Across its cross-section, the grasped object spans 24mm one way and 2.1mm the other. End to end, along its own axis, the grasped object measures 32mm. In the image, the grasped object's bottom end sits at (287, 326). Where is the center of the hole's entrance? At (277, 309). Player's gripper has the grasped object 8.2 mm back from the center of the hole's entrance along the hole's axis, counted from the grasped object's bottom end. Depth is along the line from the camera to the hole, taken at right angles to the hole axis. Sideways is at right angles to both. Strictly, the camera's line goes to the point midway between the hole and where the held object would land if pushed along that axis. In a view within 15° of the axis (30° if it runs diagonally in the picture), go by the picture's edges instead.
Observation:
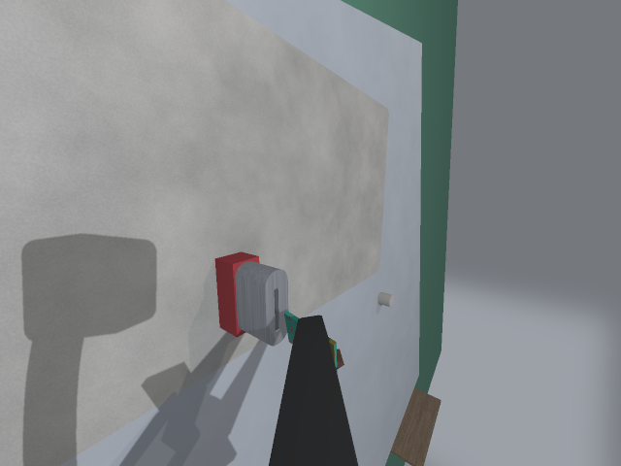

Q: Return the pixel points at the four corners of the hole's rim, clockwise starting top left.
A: (274, 290), (278, 288), (279, 328), (275, 331)
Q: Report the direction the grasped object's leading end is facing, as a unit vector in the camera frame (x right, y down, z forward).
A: [-0.76, -0.27, 0.59]
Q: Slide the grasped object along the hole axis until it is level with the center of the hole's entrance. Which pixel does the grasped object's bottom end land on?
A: (277, 321)
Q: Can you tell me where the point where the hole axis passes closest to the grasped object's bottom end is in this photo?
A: (287, 314)
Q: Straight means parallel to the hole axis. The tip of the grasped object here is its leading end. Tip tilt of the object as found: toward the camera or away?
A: As found, the tip is tilted 5° toward the camera.
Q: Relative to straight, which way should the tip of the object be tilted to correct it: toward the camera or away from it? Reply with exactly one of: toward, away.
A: away
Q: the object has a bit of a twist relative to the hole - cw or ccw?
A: ccw
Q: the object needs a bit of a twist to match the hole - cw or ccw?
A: cw
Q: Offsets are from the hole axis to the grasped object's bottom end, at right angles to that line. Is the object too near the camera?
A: No
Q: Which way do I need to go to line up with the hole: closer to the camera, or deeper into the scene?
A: Closer to the camera.
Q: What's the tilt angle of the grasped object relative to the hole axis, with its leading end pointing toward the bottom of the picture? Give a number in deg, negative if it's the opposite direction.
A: -8
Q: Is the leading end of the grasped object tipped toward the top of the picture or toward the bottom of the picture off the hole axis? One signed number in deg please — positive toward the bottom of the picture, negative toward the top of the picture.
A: -8
